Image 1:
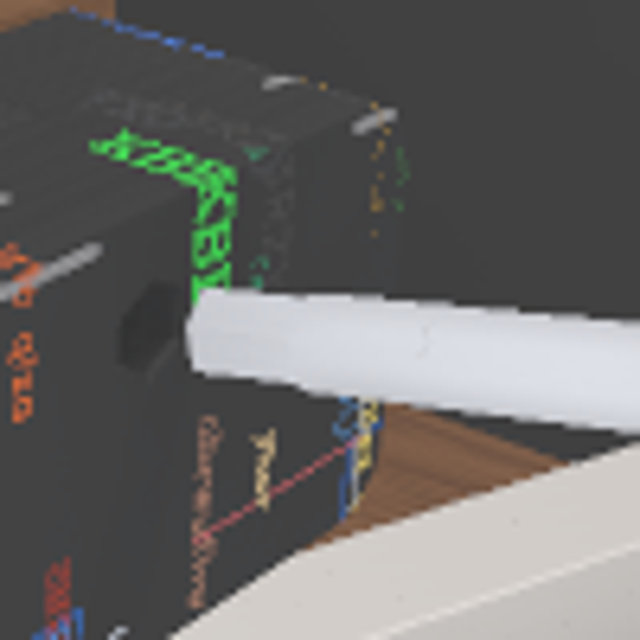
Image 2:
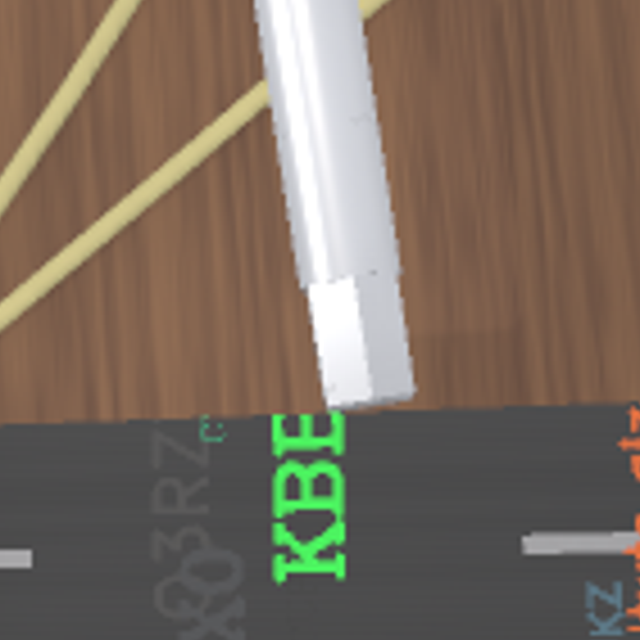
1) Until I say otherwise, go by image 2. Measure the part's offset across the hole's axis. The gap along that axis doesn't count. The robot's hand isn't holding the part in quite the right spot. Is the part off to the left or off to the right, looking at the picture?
It's off to the left.
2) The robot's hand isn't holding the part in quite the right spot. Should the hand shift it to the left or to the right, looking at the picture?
It should shift it to the right.
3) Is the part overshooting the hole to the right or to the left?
left
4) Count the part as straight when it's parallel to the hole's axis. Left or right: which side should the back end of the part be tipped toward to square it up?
Right
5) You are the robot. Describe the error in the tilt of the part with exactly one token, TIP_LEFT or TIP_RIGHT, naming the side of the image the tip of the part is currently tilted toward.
TIP_RIGHT
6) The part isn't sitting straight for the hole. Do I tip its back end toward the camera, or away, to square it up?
Away
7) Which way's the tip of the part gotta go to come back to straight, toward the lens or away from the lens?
Toward
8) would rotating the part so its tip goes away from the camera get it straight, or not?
no
